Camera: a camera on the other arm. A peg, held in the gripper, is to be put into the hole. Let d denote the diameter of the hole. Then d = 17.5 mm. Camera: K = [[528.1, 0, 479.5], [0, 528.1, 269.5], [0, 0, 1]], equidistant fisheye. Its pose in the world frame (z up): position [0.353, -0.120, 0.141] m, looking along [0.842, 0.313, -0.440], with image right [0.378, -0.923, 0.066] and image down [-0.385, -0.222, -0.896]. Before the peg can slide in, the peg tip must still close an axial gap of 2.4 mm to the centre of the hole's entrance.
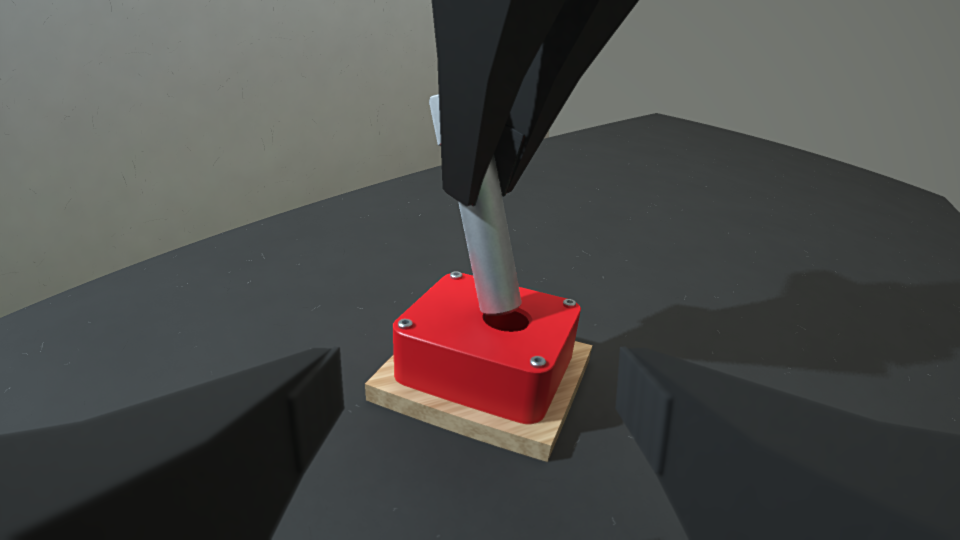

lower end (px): x=501, y=309
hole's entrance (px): x=507, y=318
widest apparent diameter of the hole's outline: 44 px
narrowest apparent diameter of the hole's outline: 22 px
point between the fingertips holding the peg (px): x=477, y=193
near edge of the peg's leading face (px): x=499, y=315
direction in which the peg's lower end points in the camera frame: [0.19, 0.96, 0.22]
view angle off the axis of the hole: 59.0°
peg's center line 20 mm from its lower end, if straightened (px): x=506, y=264
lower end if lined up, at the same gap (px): x=508, y=312
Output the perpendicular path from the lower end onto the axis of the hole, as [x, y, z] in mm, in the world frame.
[-1.0, -3.1, 0.0]
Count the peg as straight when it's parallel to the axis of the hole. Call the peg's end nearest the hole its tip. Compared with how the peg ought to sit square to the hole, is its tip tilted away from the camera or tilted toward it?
Toward it
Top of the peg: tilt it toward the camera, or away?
Toward
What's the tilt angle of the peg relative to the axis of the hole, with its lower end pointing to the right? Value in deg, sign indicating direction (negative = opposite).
15.9
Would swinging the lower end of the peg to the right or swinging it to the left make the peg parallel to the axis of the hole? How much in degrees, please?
15.9° left
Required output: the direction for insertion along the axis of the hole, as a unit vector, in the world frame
[0.00, 0.00, -1.00]
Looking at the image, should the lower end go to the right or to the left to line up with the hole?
right
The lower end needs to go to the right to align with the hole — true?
yes
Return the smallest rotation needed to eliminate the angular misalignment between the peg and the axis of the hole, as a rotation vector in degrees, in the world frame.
[19, -6, 0]
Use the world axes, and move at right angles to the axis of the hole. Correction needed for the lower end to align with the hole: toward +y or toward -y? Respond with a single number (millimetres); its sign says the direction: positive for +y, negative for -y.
-3
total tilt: 19.7°
